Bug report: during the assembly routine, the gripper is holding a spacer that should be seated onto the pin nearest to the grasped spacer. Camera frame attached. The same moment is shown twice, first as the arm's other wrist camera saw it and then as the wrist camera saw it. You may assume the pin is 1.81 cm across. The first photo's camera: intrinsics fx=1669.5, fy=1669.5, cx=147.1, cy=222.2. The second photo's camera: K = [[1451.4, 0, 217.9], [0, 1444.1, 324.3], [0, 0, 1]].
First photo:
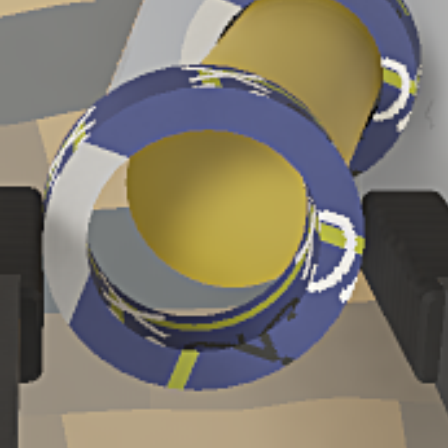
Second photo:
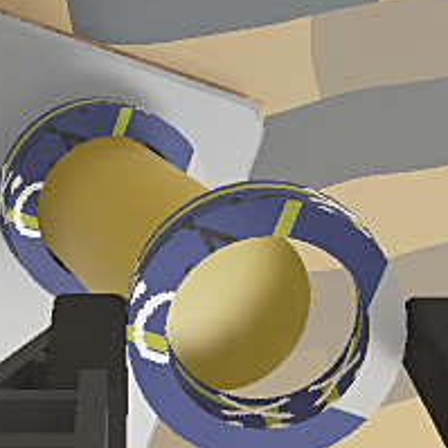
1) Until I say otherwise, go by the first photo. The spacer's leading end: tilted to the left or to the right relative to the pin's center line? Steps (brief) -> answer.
Leading end at (195, 212)
10 mm back along its center line: (206, 252)
If it were straight, that would be at (170, 252)
The difference has a component of 35.4 px to the right
At about 12.24 px/mm, that's 35.4 / 12.24 = 2.9 mm
Its tail end leans asin(2.9 / 10) = 17° that way, so its leading end points to the left
=> Left

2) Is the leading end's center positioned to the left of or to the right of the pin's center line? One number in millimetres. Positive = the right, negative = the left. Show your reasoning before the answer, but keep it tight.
Leading end at (195, 212), pin at (225, 191)
Gap along the axis ≈ 3.9 mm
Pushed straight on, it lands at (204, 198)
Its miss has a component of 21.2 px to the left
Scale that way ≈ 11.22 px/mm
Offset = 21.2 / 11.22 = 1.9 mm
=> -1.9

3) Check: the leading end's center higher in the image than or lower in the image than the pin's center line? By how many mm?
Lower, 0.9 mm

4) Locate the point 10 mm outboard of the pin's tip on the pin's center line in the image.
(203, 228)

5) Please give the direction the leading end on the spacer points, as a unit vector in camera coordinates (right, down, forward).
[-0.06, -0.33, 0.94]

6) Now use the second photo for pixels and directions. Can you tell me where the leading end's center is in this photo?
(260, 308)

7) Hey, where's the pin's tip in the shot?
(228, 307)

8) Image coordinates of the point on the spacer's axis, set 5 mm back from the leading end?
(265, 325)

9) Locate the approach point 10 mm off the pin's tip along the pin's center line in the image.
(266, 338)

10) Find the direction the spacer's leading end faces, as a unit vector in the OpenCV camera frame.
[-0.06, -0.33, 0.94]

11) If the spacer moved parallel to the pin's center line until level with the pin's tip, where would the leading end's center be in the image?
(246, 297)

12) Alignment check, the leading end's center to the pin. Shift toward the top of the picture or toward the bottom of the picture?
Down

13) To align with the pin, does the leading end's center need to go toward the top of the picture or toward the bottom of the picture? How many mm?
Down, 0.9 mm
